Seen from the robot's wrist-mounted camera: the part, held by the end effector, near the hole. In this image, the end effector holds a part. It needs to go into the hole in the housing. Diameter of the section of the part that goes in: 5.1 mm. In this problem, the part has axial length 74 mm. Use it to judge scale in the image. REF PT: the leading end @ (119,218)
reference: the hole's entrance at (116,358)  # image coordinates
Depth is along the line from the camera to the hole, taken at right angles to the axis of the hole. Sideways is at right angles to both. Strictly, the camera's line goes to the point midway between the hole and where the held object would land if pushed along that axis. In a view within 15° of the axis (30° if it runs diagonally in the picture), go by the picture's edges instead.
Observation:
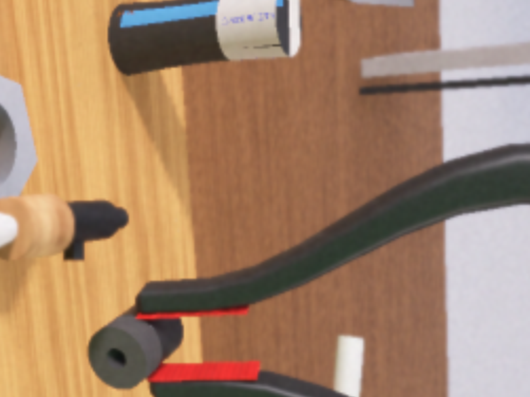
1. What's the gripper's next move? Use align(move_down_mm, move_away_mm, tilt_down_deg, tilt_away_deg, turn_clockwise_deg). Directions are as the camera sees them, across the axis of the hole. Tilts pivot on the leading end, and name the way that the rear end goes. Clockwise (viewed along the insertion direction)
align(26.8, 27.8, 9, 6, 0)
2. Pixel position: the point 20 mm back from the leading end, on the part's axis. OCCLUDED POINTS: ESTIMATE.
(74,222)
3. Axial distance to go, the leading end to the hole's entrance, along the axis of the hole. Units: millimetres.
8.1 mm
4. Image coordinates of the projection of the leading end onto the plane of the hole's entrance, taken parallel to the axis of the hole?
(135,210)
